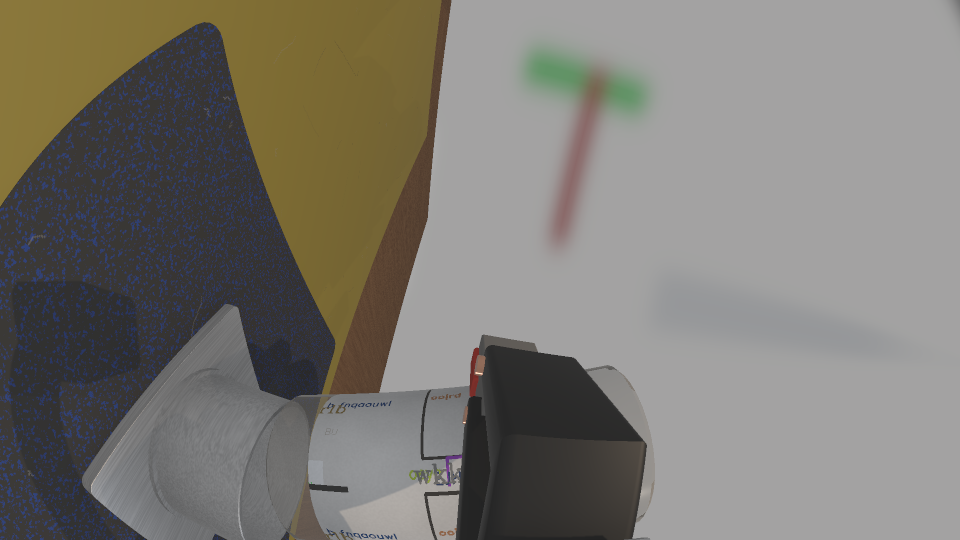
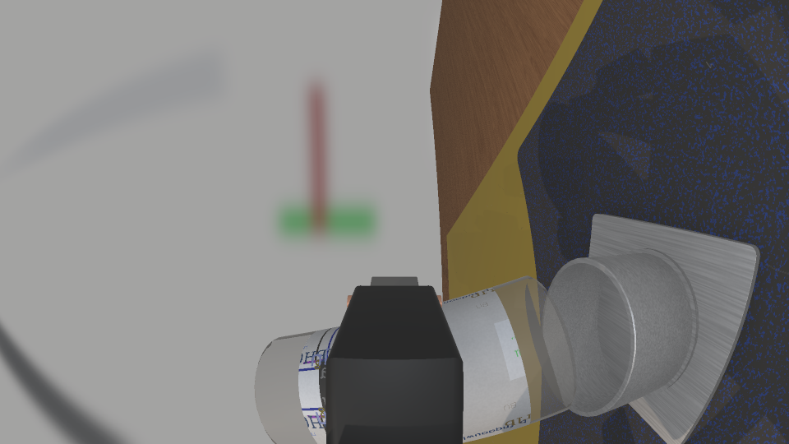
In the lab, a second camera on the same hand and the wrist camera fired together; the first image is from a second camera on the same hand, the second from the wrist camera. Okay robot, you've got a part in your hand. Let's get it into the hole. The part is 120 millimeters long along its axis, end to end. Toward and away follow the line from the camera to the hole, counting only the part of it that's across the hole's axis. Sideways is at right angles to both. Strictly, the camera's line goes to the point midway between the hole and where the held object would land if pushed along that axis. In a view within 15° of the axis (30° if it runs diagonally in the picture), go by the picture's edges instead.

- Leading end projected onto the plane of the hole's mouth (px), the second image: (568, 338)
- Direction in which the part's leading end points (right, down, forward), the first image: [-0.99, 0.12, 0.00]
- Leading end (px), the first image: (308, 469)
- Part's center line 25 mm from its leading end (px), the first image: (365, 472)
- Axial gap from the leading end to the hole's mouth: 10.8 mm
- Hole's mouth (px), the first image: (280, 479)

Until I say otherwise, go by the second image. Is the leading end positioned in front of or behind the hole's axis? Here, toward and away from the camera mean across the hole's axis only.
Behind

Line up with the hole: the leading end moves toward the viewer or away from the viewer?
Toward

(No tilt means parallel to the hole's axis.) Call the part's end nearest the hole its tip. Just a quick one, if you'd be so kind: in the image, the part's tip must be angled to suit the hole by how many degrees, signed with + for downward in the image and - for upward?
+11°
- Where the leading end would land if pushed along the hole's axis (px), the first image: (284, 461)
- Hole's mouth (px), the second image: (578, 338)
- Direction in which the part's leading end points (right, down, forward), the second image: [0.95, -0.29, -0.13]
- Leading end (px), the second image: (547, 342)
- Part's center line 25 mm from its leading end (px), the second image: (492, 361)

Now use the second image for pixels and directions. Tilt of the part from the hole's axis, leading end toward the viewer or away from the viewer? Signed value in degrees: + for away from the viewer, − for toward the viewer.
-14

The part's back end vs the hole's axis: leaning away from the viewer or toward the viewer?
Away
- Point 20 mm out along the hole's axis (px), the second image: (538, 346)
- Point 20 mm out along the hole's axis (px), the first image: (326, 494)

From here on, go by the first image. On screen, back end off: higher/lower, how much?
Higher, 11°

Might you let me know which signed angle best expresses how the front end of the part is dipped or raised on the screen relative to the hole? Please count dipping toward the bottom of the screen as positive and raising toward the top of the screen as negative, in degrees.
+11°
